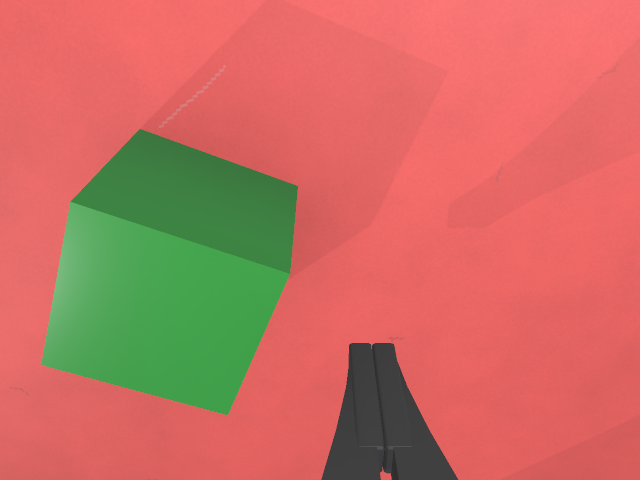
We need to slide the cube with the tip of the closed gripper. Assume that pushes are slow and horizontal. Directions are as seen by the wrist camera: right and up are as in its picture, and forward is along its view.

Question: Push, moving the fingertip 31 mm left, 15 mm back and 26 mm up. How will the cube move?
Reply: It slides, and turns counterclockwise by about 25° (seen from above).
